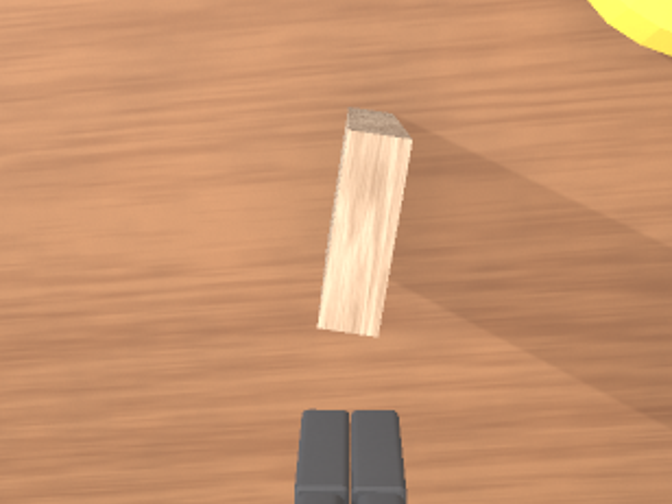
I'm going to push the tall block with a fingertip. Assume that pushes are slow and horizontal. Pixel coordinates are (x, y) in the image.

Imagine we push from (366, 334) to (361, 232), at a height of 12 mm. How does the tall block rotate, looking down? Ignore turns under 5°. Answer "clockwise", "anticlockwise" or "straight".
straight
